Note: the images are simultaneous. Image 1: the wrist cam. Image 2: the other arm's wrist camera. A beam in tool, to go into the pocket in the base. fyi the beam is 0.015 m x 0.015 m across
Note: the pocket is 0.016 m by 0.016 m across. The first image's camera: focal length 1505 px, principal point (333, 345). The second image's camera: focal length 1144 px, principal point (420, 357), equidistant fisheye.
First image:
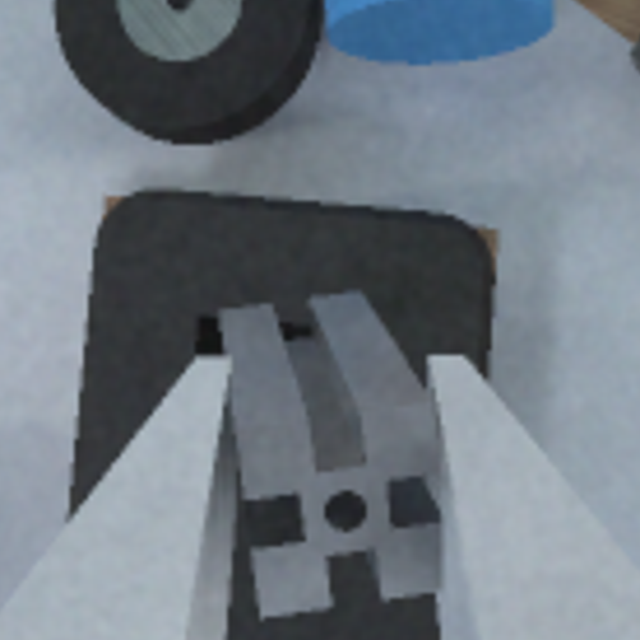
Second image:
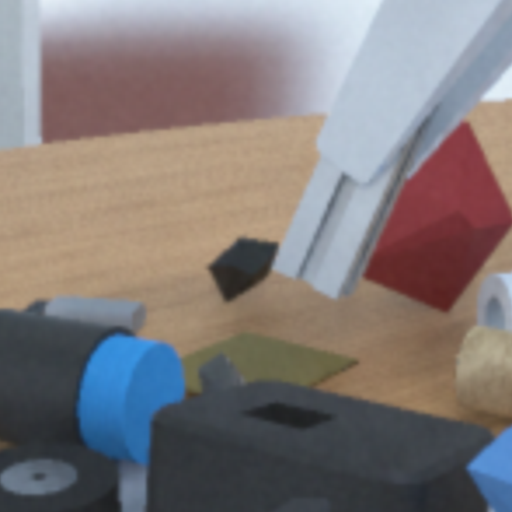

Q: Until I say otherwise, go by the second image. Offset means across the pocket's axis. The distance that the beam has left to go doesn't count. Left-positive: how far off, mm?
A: -2.3 mm

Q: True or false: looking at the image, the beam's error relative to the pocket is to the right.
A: True

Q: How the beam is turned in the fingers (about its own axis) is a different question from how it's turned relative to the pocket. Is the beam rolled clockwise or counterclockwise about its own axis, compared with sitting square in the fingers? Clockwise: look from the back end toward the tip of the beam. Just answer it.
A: Counterclockwise

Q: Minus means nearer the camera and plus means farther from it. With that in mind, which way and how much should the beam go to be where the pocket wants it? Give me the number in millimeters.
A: -4.8 mm

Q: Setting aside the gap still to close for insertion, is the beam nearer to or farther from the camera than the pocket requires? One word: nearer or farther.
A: farther

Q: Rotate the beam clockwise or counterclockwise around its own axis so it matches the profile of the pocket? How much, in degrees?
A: 12° clockwise

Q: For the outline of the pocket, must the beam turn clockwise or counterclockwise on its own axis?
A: Clockwise
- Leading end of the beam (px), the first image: (298, 370)
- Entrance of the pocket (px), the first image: (256, 385)
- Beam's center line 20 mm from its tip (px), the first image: (315, 419)
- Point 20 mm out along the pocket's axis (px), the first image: (251, 374)
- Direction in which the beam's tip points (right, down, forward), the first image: [-0.10, -0.21, 0.97]
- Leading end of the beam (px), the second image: (313, 281)
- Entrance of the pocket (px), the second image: (289, 415)
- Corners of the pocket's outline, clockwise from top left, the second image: (236, 413), (276, 401), (340, 416), (303, 429)
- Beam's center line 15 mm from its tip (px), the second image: (342, 216)
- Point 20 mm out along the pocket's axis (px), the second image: (298, 321)
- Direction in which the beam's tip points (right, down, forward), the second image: [-0.42, 0.89, 0.19]
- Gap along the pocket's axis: 28.0 mm
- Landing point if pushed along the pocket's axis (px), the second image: (300, 410)
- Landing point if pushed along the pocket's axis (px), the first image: (299, 386)

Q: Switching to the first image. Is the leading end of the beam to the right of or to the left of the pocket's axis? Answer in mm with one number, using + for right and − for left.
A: 5.3
